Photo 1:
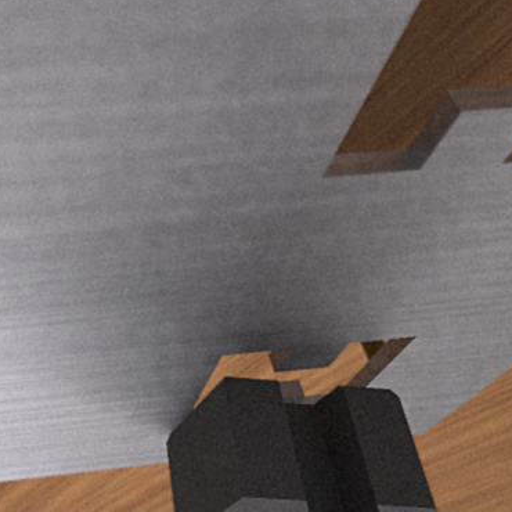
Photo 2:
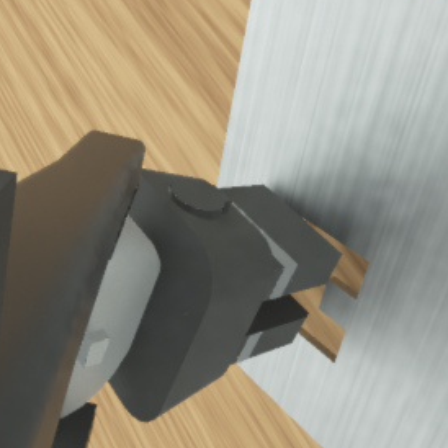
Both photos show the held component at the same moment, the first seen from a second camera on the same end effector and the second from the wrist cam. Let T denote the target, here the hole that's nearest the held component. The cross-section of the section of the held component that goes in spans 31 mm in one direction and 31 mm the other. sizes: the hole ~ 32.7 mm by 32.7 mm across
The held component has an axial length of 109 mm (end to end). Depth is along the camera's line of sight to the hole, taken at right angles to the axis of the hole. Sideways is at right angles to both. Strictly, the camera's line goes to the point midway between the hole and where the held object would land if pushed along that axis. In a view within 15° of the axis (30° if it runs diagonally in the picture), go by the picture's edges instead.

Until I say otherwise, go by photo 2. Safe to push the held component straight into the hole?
Not yet. Tilt the held component's back end 4.6° toward the bottom of the picture and 5.2° to the far side, pivoting on its tip. Roll it 8.0° counterclockwise, as seen from its back end. Shift the held component 6.9 mm toward the bottom of the picture and 3.9 mm to the near side. Then slide it straight in.

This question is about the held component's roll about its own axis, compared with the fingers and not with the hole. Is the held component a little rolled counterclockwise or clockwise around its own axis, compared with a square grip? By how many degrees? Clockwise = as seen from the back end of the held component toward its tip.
11.4° clockwise
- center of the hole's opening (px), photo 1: (290, 384)
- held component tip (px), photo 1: (272, 413)
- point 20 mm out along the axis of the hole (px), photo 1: (334, 508)
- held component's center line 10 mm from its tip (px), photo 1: (284, 471)
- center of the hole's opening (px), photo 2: (305, 280)
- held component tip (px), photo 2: (281, 262)
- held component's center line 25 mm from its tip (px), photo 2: (213, 276)
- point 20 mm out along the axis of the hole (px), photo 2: (250, 301)
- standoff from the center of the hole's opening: 2.1 mm
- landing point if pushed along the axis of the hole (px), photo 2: (286, 260)
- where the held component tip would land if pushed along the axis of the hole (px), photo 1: (268, 401)
